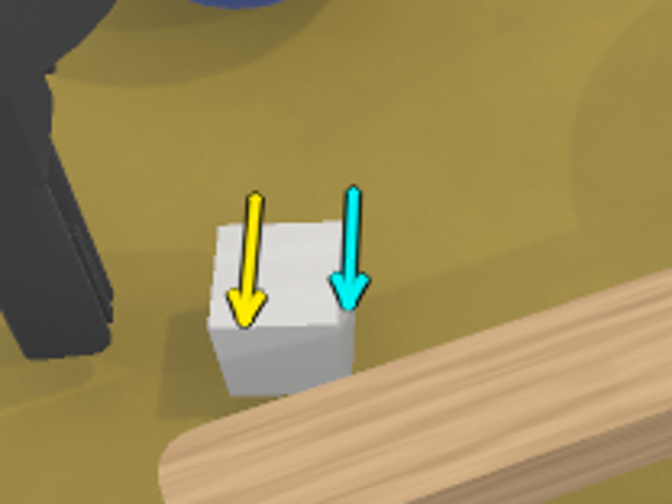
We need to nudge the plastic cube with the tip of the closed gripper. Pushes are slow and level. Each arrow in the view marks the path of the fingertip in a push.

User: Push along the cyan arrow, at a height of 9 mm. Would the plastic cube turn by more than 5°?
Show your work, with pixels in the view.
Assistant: The push goes from (353, 192) to (348, 303).
In the view, it goes mostly down.
The center of mass is at (285, 310). Projected to the push's height, it's at (287, 316).
The push's line passes right of the center of mass.
Pushing down, right of the center of mass, turns it clockwise.
Answer: Yes.
